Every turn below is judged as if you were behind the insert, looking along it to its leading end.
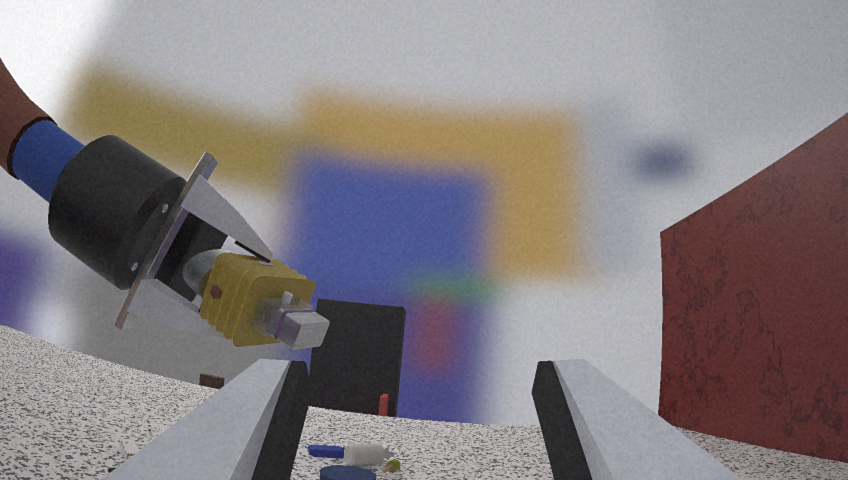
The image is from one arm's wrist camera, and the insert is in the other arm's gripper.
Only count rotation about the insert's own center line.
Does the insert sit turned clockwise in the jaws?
Yes
